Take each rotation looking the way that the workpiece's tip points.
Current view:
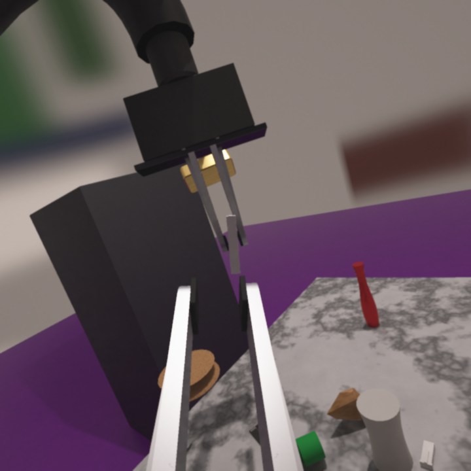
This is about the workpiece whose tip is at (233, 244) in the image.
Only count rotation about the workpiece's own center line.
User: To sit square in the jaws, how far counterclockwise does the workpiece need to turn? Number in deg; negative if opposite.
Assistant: -14.1
